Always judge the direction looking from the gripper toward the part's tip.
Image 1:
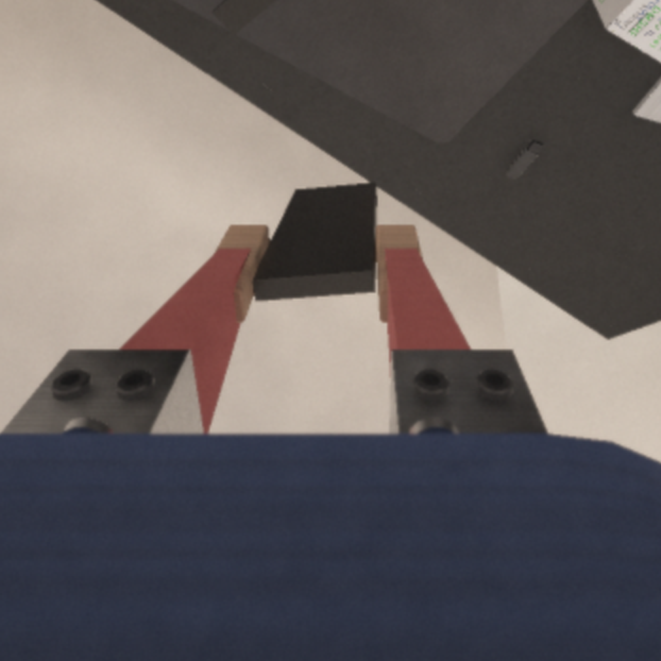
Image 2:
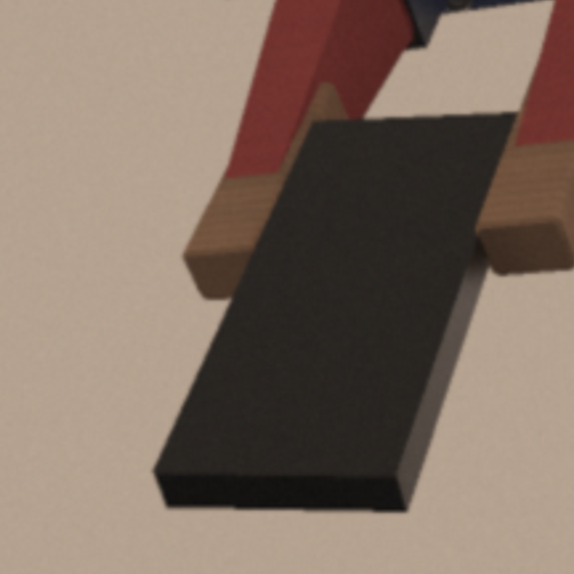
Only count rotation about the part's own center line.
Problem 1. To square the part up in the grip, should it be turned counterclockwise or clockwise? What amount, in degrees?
6 degrees clockwise
